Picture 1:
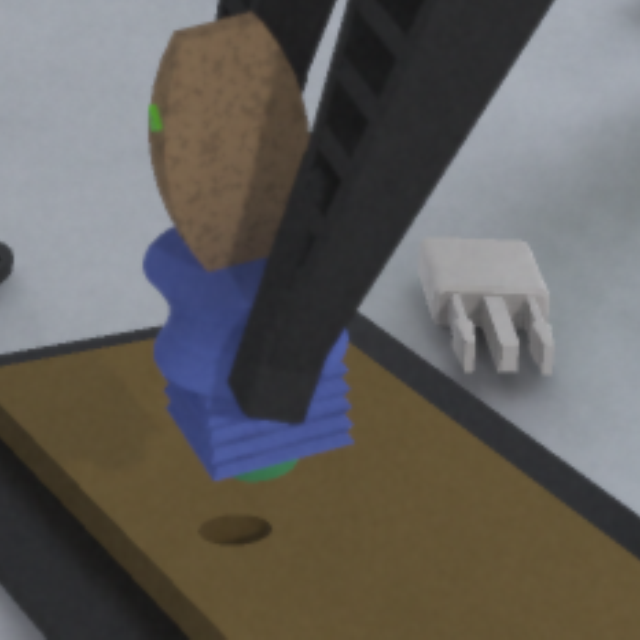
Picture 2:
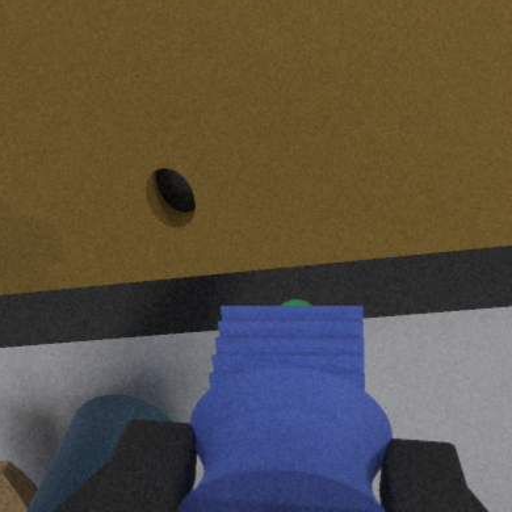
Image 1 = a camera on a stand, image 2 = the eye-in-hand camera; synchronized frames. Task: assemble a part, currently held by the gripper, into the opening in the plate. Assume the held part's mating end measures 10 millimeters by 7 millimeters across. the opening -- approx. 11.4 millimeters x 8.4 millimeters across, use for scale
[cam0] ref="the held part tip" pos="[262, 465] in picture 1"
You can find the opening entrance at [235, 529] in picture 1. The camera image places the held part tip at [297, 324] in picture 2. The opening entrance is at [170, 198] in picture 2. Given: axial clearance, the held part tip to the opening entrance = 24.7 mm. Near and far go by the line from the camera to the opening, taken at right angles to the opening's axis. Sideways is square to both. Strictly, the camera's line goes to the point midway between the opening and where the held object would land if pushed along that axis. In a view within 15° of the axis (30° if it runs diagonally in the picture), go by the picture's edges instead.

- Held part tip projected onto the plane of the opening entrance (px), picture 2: [317, 238]
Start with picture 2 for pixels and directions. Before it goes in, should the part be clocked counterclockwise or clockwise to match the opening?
counterclockwise
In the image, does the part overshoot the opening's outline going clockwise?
Yes.
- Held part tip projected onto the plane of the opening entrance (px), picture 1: [253, 626]
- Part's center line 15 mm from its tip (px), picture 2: [292, 409]
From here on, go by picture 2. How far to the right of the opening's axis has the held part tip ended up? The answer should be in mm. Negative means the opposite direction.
25.5
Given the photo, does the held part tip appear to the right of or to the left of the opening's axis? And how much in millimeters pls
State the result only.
Right, 25.5 mm
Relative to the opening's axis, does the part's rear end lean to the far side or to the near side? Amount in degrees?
Far side, 7°
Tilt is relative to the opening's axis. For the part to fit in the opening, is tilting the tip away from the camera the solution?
Yes
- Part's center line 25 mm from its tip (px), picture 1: [246, 307]
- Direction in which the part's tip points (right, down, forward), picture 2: [0.06, -0.59, 0.81]
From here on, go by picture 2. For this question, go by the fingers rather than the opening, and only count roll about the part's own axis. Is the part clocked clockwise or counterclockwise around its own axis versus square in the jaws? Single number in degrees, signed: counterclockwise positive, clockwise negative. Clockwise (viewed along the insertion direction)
6
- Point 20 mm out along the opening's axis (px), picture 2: [133, 258]
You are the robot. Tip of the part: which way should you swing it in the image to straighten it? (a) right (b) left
a
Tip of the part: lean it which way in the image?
Right
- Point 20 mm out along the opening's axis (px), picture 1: [241, 407]
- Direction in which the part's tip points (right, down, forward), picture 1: [0.15, 0.91, 0.39]
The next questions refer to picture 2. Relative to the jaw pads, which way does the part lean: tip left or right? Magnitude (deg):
0°
